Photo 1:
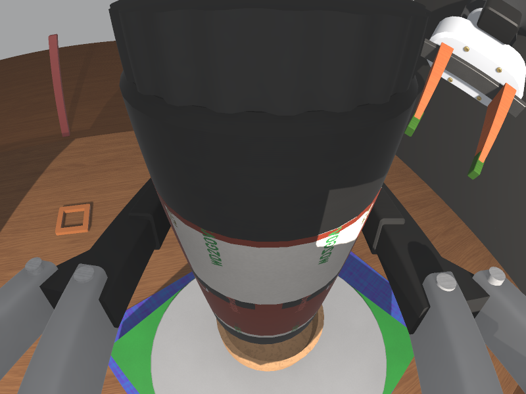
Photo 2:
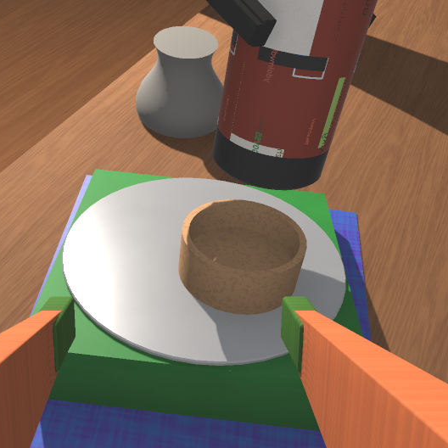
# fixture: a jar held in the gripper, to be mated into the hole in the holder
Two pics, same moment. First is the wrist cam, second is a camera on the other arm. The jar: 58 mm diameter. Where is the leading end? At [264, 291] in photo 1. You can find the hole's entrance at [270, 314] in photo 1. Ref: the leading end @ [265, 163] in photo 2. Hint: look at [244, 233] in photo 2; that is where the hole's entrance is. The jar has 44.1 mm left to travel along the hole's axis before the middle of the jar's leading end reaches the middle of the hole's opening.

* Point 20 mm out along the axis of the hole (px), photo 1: [273, 305]
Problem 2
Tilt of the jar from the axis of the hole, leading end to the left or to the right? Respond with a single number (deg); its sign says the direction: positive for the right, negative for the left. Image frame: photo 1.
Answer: 3
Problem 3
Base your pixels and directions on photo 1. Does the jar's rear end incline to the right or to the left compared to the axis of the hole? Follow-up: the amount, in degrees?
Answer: 3° left
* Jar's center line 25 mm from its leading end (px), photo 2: [276, 119]
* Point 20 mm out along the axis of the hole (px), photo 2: [249, 205]
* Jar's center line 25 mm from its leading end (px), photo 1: [265, 271]
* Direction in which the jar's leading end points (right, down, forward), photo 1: [0.00, 0.65, 0.76]
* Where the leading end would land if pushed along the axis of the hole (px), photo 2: [252, 230]
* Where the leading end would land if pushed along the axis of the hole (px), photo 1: [260, 314]
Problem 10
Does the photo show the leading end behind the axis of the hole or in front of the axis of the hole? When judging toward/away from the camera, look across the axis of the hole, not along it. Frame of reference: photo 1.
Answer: In front
